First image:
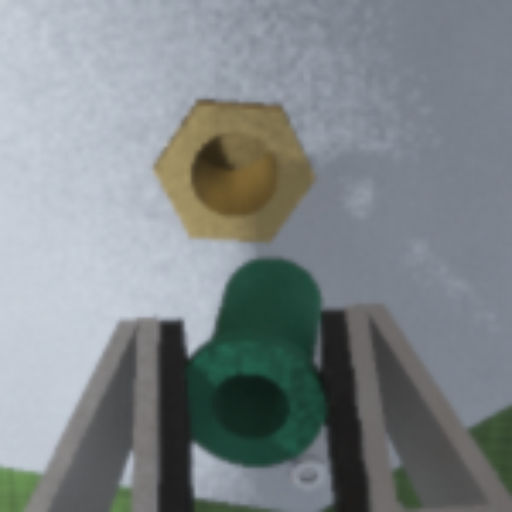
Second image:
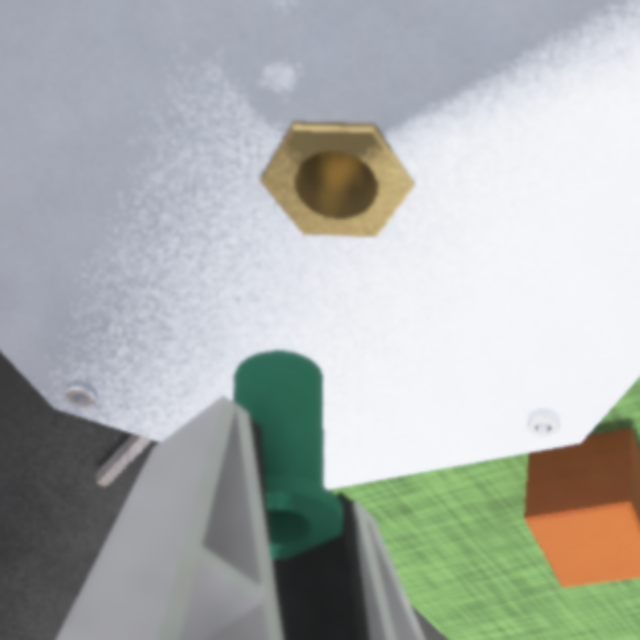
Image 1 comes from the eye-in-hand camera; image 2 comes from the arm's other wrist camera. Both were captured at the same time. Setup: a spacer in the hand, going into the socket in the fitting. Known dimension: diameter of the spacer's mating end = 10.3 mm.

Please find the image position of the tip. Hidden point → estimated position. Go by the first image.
[272, 301]

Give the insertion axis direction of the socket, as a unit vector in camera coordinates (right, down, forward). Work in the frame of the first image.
[-0.04, -0.53, 0.85]

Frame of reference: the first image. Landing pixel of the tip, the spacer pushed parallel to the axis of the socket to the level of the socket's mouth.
[261, 177]

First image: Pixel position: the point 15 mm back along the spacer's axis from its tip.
[256, 379]

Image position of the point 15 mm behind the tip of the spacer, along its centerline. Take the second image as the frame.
[277, 490]

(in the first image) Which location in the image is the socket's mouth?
[234, 175]

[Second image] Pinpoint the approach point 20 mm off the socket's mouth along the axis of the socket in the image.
[314, 296]

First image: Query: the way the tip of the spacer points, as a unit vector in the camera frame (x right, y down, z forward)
[0.10, -0.59, 0.80]

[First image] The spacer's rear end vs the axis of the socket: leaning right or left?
left

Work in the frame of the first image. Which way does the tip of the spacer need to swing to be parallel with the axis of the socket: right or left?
left

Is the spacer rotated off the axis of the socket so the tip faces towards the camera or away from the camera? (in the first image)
towards

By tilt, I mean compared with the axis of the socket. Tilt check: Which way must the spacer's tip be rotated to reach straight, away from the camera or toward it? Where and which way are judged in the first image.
The tip must be rotated 4° away from the camera.

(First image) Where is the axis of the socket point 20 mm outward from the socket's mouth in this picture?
[237, 238]

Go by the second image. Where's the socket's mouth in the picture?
[336, 186]

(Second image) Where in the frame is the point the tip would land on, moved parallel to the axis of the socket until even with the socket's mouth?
[322, 167]

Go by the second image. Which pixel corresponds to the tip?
[278, 378]

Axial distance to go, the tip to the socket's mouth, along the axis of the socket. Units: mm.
36.1 mm

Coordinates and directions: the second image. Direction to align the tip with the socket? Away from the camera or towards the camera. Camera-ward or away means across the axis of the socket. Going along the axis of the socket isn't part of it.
away

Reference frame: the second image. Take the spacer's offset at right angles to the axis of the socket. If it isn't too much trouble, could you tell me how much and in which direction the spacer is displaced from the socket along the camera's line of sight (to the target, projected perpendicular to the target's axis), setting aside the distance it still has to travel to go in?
2.5 mm toward the camera
